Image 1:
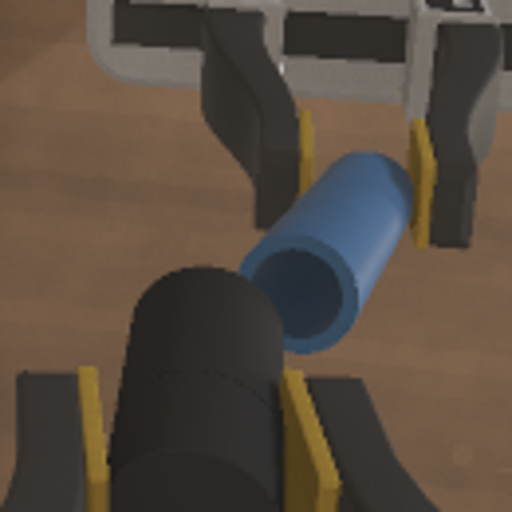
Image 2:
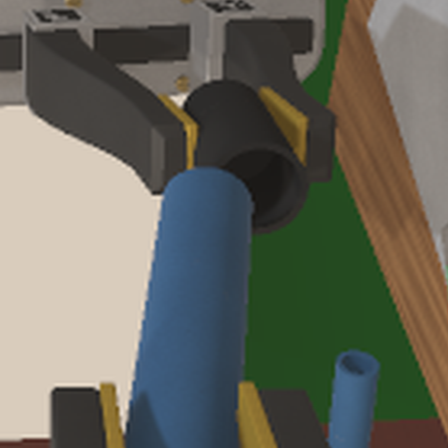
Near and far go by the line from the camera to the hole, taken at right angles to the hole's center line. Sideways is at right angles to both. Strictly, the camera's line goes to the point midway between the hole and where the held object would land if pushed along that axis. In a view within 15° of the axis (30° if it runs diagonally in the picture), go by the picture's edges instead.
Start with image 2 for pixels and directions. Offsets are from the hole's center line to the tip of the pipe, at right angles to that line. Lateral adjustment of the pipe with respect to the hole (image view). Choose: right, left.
Right
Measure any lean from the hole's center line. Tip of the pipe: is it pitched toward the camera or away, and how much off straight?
Toward, 7°
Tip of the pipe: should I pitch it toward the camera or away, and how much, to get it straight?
Away, 7°
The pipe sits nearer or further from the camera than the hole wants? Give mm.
Nearer, 6.4 mm.
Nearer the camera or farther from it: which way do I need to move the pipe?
Farther from it.
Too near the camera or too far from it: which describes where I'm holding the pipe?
Too near the camera.
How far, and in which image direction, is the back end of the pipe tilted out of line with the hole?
16° to the left
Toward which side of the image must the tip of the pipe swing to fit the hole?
Left
